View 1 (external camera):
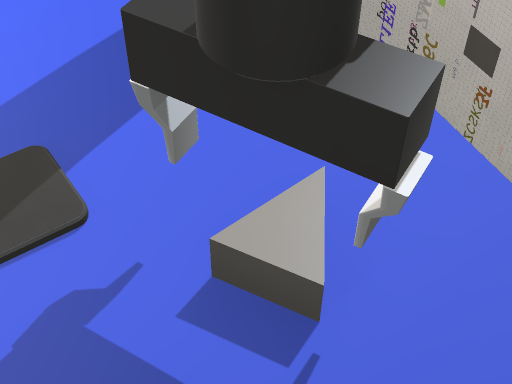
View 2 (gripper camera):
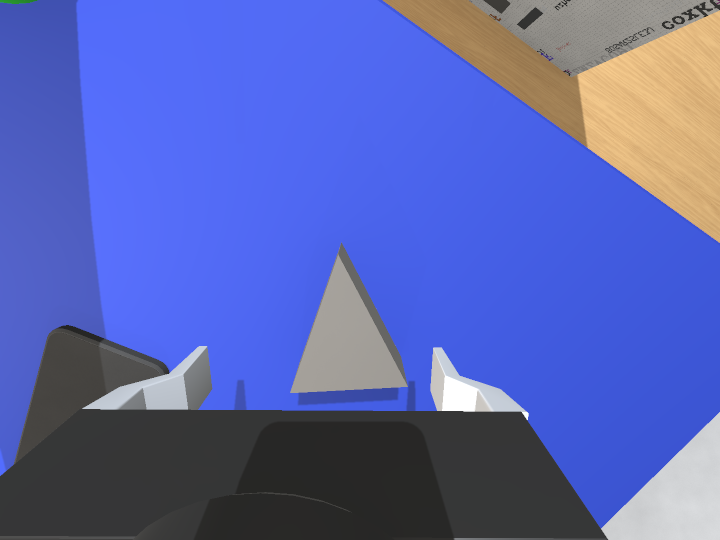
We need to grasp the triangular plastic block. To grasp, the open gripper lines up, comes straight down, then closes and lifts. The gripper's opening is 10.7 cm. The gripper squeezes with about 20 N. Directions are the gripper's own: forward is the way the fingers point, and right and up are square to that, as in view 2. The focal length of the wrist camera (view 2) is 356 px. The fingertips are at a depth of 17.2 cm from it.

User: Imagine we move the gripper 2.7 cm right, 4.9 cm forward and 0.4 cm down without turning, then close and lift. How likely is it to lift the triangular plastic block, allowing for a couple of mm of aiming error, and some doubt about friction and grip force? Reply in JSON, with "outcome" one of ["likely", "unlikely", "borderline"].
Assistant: {"outcome": "likely"}

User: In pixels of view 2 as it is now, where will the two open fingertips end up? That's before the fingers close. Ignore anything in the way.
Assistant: (286, 332) and (459, 334)

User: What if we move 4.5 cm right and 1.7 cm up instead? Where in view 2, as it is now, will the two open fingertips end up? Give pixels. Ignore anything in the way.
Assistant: (302, 337) and (529, 338)

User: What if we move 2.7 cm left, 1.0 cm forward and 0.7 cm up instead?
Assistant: (162, 345) and (374, 346)

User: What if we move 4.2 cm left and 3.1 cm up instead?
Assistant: (111, 308) and (344, 309)
